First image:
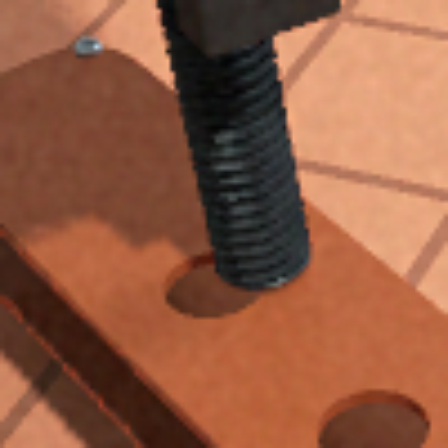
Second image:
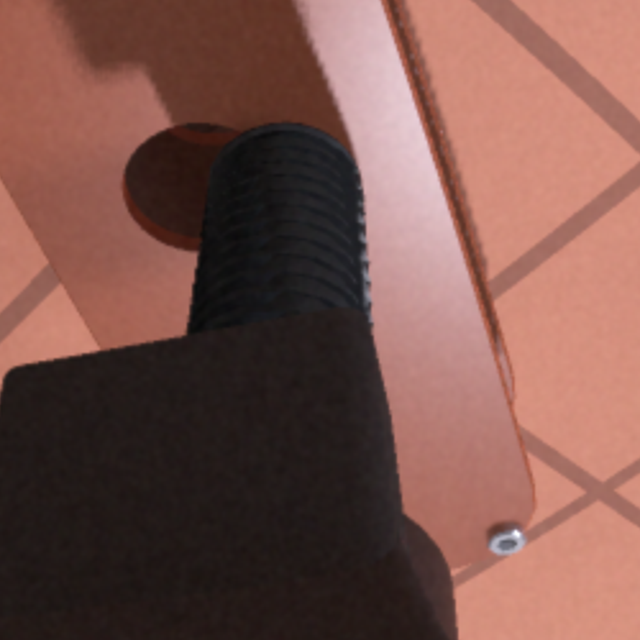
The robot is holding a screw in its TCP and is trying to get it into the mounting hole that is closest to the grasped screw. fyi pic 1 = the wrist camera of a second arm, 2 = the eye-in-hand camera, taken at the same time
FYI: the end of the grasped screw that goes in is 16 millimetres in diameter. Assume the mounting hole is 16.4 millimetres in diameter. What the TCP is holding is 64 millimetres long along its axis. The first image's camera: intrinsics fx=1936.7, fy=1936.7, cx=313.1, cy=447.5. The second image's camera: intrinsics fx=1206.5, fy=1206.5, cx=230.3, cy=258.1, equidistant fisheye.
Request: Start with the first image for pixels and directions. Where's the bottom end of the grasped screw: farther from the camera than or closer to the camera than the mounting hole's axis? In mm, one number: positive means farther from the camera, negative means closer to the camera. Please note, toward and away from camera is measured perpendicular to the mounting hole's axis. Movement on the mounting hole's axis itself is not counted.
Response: 2.1

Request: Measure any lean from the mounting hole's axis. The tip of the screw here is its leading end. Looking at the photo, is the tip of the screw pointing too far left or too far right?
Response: It's pointing too far right.

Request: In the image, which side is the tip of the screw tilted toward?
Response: Right

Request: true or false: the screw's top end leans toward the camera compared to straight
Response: false

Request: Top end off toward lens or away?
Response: away
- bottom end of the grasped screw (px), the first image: (264, 263)
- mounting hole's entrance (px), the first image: (214, 284)
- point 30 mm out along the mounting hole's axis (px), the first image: (187, 127)
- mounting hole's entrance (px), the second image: (201, 190)
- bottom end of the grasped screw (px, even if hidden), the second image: (286, 187)
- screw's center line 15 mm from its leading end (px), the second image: (282, 273)
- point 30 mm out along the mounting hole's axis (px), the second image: (184, 404)
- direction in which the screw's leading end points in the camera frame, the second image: [0.06, -0.56, 0.83]
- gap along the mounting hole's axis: 0.8 mm
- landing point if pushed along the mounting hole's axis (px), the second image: (286, 182)
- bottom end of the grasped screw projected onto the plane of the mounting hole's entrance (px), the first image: (265, 267)

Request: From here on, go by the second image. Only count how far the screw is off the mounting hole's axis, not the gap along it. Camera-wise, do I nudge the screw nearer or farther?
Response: farther
